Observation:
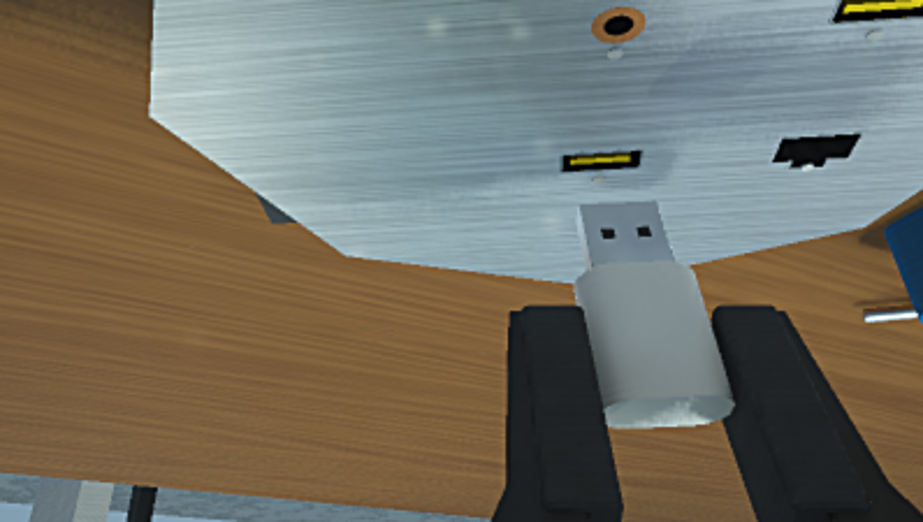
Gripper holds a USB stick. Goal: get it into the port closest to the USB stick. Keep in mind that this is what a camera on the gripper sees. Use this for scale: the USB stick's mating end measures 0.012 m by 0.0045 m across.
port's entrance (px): [601, 161]
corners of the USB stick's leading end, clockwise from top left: [578, 203], [657, 199], [652, 217], [575, 220]
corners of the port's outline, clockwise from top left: [562, 155], [642, 150], [638, 167], [561, 172]
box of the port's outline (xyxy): [561, 150, 642, 172]
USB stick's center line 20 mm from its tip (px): [645, 330]
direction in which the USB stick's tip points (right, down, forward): [-0.04, -0.70, 0.71]
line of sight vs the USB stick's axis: 55°
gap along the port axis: 9.4 mm
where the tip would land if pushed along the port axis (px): [607, 158]
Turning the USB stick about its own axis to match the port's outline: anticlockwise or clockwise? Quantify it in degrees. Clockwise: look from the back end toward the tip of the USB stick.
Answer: 5° anticlockwise
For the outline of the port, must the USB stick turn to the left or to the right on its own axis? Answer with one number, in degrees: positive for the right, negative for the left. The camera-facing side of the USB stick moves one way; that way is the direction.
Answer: -5
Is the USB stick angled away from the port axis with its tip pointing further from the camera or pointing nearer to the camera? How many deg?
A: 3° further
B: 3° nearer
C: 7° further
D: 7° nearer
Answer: C
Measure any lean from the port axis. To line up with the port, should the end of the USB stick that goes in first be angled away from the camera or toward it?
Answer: toward
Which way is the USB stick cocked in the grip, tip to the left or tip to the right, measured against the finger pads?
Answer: left
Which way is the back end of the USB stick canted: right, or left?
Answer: It's canted right.
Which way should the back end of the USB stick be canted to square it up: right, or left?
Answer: It should be canted left.
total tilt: 8°
